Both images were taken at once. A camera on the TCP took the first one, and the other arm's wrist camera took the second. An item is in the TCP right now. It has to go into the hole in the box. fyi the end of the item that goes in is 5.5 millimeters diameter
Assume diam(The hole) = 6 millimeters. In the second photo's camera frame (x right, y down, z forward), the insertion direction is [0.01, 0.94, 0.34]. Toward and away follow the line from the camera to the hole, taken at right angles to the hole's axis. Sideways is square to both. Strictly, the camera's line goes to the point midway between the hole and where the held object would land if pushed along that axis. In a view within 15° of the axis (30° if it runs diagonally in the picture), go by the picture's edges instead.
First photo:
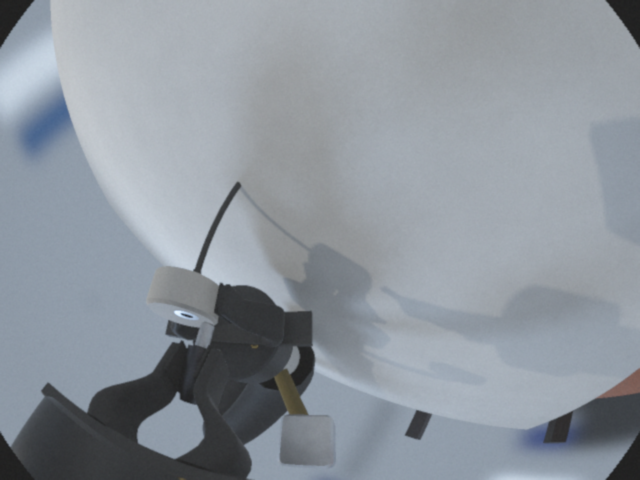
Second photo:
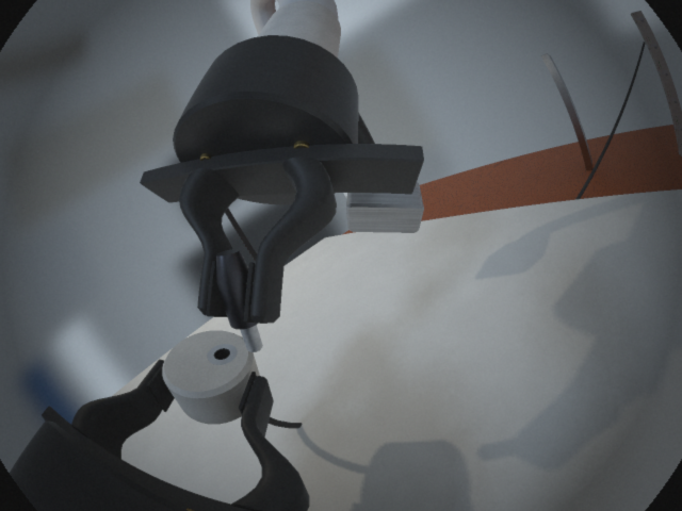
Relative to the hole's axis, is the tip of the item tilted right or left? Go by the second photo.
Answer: right
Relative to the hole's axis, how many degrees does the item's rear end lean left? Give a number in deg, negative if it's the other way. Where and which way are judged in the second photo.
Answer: 3.2
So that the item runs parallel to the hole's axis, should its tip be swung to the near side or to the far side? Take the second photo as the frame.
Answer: far side
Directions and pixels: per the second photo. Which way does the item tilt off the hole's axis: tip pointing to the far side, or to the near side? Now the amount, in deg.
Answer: 6.1° to the near side
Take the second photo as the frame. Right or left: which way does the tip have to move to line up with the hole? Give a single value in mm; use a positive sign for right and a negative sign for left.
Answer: -11.6
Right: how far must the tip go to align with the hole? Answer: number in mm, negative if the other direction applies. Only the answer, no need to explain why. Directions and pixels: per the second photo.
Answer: -11.6
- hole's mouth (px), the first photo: (186, 315)
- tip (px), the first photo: (208, 323)
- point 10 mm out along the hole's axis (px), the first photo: (182, 337)
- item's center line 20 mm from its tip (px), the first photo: (195, 371)
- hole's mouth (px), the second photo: (222, 354)
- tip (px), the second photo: (255, 349)
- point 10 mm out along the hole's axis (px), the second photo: (214, 330)
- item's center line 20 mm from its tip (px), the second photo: (238, 293)
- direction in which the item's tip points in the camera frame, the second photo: [0.11, 0.95, 0.28]
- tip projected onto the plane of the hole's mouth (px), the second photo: (257, 355)
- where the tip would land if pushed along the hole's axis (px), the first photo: (209, 316)
